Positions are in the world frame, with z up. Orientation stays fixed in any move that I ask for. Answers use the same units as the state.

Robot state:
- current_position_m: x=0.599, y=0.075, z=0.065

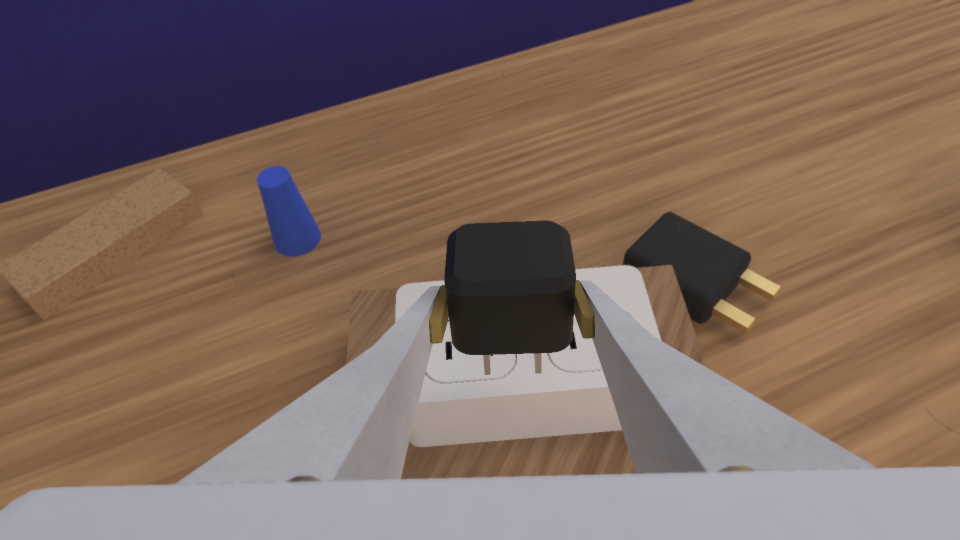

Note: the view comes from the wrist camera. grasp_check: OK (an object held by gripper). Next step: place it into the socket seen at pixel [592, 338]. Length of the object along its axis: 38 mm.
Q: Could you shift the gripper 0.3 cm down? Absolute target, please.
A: x=0.599, y=0.075, z=0.062
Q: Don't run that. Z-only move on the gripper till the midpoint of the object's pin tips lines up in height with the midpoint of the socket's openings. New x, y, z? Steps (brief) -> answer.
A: Now at x=0.599, y=0.075, z=0.065
Move by x=0.000, y=0.000, z=-0.029
x: 0.599 + 0.000 = 0.599
y: 0.075 + 0.000 = 0.075
z: 0.065 - 0.029 = 0.036
Answer: x=0.599, y=0.075, z=0.036
